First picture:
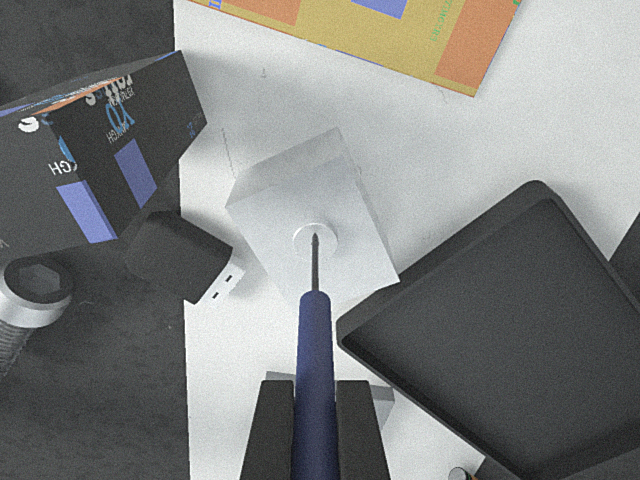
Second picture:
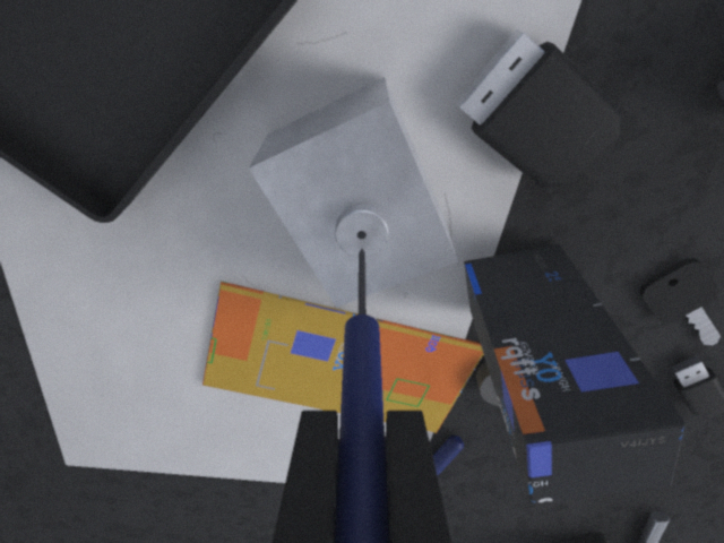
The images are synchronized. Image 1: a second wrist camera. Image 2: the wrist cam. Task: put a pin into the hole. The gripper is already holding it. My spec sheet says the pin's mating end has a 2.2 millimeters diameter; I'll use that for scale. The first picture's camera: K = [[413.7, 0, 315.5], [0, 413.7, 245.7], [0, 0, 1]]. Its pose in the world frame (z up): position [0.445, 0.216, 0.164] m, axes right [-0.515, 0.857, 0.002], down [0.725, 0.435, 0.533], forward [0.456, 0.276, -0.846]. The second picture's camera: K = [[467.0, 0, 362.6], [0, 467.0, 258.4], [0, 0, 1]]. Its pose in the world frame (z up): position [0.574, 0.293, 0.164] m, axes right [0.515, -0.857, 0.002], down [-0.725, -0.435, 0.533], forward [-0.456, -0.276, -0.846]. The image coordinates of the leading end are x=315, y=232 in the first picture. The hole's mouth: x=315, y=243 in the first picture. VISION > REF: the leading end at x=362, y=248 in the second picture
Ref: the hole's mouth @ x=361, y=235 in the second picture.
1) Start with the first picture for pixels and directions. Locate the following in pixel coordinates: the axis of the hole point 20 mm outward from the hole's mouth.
x=315, y=276
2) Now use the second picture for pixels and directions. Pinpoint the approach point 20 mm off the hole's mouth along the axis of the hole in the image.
x=361, y=270
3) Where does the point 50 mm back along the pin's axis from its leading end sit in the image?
x=362, y=362
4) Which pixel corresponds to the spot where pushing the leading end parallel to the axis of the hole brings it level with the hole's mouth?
x=362, y=248
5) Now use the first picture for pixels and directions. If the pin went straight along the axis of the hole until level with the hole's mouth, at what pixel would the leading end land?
x=315, y=232
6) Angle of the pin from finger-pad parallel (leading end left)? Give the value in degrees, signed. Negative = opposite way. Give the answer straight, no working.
0
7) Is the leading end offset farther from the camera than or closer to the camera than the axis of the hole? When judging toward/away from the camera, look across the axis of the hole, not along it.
Closer
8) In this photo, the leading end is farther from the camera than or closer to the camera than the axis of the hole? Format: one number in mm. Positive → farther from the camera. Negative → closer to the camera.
-4.7
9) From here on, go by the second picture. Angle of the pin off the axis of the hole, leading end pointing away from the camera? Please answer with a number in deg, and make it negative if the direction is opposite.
0
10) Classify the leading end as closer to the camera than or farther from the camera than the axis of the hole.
Farther
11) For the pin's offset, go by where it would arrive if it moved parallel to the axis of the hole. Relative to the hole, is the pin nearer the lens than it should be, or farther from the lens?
Farther
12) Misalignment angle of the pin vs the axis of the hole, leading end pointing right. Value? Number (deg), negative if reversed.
0
